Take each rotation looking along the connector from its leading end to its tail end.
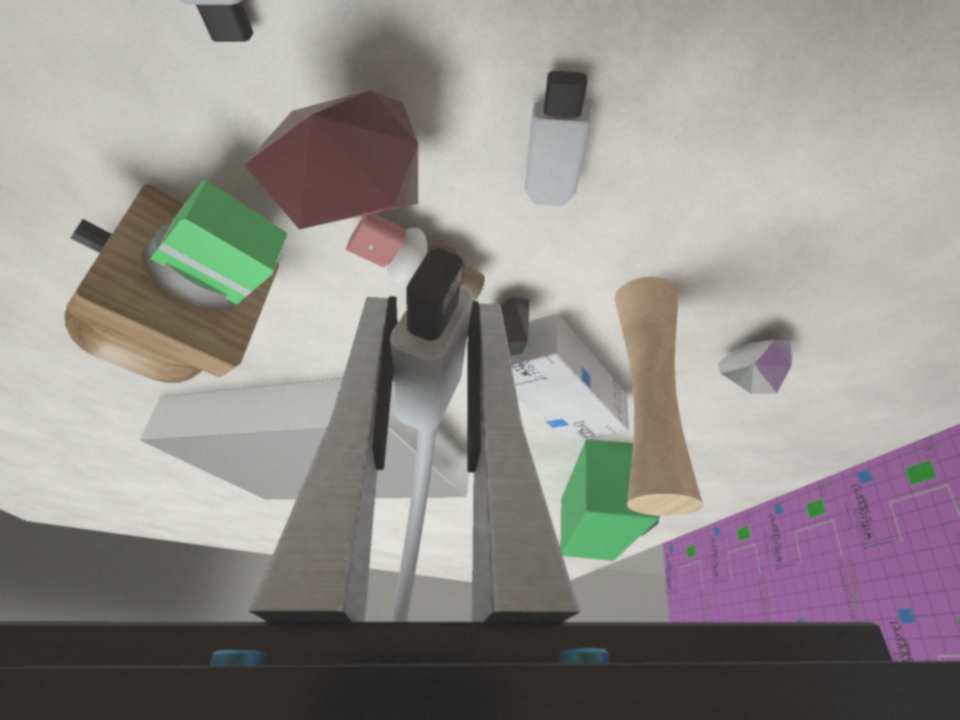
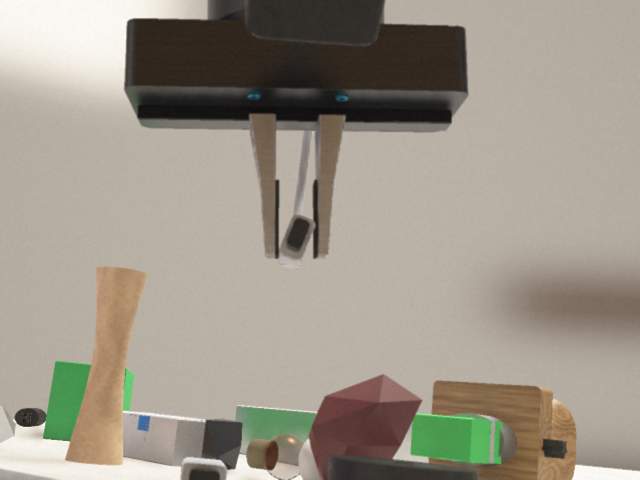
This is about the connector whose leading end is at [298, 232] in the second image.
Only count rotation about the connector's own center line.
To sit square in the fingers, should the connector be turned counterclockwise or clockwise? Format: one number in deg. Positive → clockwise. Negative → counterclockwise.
-21
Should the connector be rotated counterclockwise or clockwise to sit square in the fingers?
Counterclockwise
